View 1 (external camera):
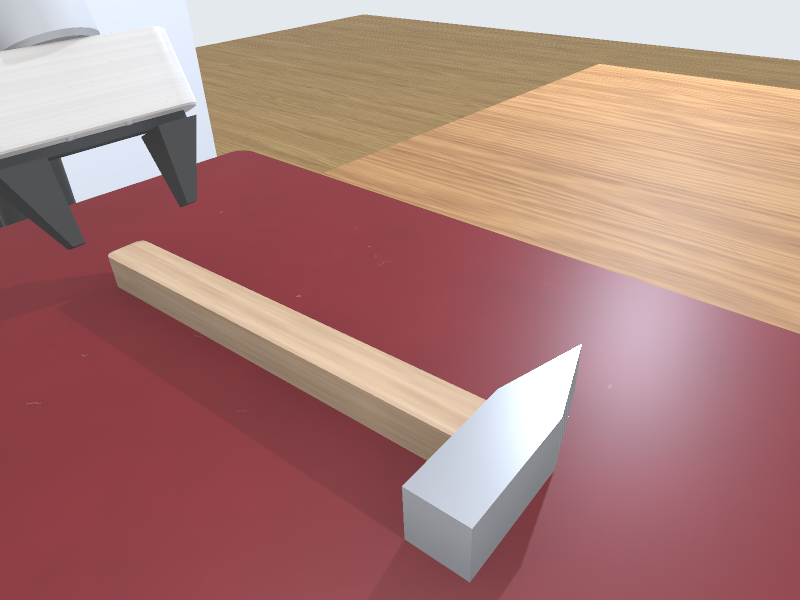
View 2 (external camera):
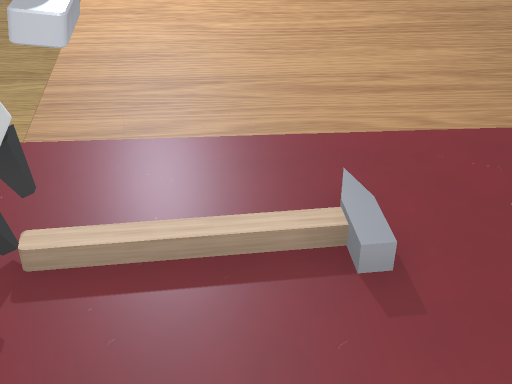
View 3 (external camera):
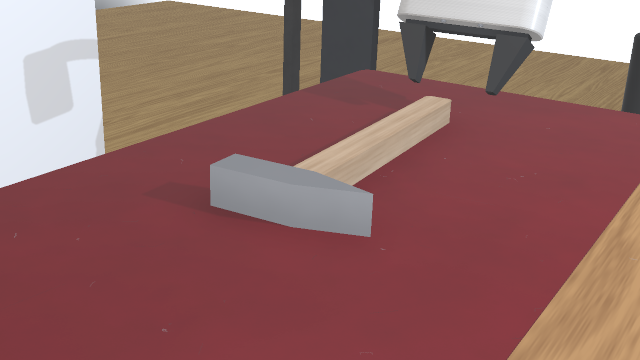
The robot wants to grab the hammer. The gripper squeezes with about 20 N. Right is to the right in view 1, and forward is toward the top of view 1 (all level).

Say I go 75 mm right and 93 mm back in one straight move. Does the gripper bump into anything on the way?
No
